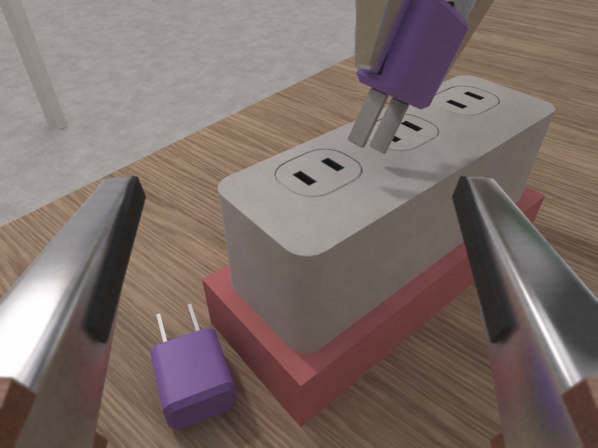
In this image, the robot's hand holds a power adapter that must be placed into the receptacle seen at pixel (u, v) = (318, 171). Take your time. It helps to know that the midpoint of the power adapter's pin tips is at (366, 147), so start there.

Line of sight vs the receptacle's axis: 56.2°
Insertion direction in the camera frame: [0.00, 0.76, 0.65]
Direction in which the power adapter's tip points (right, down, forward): [-0.39, 0.87, 0.31]
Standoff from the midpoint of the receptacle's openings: 8.9 mm
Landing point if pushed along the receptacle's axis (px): (364, 170)

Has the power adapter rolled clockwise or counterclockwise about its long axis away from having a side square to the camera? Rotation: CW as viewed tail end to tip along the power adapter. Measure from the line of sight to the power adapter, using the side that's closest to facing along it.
Clockwise

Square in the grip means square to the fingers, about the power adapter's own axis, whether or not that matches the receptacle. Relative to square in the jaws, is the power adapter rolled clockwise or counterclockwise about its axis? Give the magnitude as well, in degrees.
1.4° counterclockwise

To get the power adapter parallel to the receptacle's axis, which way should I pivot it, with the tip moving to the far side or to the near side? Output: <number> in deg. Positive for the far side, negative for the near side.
23.0

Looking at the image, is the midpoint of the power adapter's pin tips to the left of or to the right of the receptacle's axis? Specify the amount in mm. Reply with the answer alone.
15.1 mm right

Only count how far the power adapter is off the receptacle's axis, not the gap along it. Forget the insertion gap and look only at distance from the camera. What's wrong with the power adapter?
Too far from the camera.

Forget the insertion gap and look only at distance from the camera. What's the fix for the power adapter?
Move it toward the camera.

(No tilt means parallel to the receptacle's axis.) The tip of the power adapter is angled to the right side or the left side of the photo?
It is angled to the left side.
